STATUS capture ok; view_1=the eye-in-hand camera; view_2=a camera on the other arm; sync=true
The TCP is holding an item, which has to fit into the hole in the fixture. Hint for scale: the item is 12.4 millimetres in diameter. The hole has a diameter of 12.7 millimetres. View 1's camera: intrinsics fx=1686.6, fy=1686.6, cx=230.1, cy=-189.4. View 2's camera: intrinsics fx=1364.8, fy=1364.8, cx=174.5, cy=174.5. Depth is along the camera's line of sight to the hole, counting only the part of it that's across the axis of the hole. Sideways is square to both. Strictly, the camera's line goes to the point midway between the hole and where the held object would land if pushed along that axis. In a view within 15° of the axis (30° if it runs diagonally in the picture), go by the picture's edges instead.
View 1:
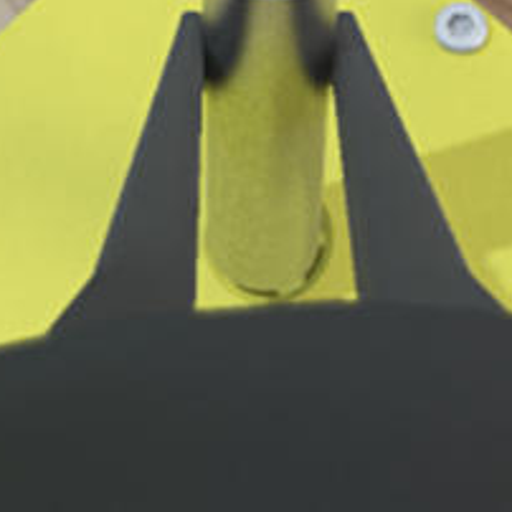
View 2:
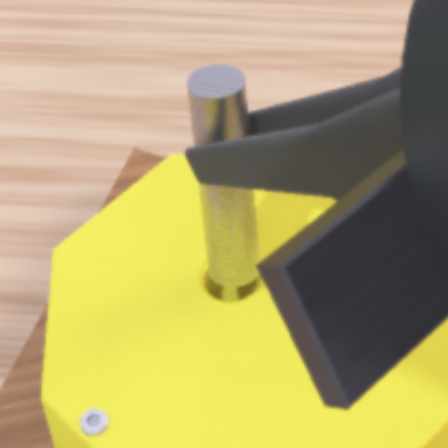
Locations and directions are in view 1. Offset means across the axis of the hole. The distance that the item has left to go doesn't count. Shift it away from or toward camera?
Away
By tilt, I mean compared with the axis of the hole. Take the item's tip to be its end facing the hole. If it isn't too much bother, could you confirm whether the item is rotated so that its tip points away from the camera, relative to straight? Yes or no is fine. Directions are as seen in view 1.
No
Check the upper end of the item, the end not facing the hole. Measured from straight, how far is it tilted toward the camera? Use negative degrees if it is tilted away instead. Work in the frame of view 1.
-8°
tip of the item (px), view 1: (262,238)
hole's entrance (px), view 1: (268,238)
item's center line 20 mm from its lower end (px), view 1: (265,143)
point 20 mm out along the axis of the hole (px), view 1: (243,185)
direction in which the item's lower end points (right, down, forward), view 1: [0.00, 0.67, 0.74]
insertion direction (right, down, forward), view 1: [0.15, 0.49, 0.86]
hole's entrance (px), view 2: (229,276)
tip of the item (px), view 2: (234,268)
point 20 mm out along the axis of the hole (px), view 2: (228,229)
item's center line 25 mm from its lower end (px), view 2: (226,186)
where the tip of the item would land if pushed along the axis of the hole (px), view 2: (234,280)
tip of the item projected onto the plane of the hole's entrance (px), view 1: (268,251)
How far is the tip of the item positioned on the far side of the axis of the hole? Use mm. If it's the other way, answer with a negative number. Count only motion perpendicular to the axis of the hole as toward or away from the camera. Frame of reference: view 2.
-1.0
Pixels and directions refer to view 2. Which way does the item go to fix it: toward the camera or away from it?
Away from the camera, 1.0 mm.
